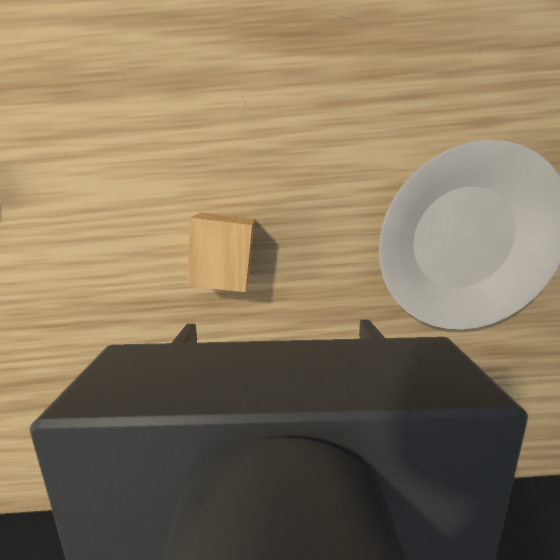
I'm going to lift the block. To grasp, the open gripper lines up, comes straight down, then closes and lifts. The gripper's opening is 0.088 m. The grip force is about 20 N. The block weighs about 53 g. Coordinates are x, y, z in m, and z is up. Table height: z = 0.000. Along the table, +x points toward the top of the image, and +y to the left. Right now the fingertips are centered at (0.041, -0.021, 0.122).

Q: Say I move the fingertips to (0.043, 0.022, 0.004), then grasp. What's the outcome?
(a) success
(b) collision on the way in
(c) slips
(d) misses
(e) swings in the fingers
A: a
